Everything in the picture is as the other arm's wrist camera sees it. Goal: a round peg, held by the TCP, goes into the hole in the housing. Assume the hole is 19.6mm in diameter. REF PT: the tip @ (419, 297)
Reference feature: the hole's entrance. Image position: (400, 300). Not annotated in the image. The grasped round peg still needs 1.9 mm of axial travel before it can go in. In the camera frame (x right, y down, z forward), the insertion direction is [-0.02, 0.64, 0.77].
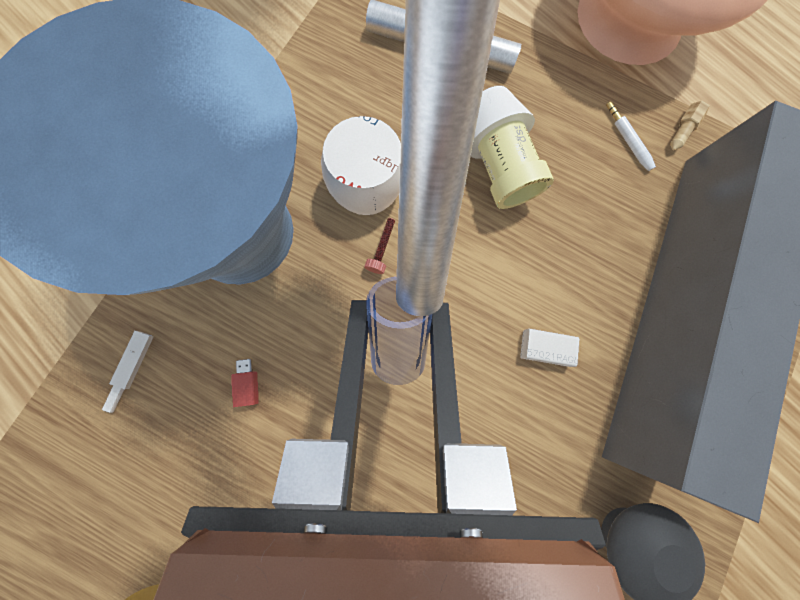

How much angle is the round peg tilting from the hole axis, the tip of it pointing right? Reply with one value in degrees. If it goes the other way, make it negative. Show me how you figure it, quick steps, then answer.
Tip at (419, 297)
50 mm back along its center line: (433, 166)
If it were straight, that would be at (431, 166)
The difference has a component of 2.4 px right
At about 4.04 px/mm, that's 2.4 / 4.04 = 0.6 mm
Its back end leans asin(0.6 / 50) = 1° that way, so its tip points left
Answer: -1
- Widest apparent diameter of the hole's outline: 55 px
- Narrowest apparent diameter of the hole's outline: 42 px
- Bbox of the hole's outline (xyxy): [372, 280, 427, 322]
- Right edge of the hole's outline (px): (427, 301)
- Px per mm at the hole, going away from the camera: 2.2
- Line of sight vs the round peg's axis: 41°
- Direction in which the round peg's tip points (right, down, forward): [-0.03, 0.64, 0.76]
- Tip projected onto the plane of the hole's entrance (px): (419, 300)
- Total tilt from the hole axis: 1°
